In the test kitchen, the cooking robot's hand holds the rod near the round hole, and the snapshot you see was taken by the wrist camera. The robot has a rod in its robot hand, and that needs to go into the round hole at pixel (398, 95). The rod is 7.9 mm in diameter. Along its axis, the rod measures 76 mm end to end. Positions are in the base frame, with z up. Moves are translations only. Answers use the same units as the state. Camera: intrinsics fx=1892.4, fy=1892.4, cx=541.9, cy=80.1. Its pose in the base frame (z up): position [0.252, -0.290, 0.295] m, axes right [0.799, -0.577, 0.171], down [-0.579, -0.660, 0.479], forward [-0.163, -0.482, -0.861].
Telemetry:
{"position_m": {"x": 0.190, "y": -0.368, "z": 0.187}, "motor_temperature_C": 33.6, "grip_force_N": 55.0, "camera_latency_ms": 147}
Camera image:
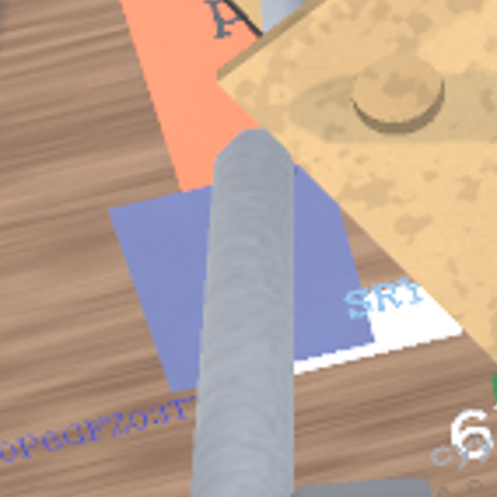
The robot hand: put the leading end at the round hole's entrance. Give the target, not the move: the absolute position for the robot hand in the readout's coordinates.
{"x": 0.203, "y": -0.376, "z": 0.180}
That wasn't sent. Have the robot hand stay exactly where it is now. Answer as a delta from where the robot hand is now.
{"x": 0.000, "y": 0.000, "z": 0.000}
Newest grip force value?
55.0 N
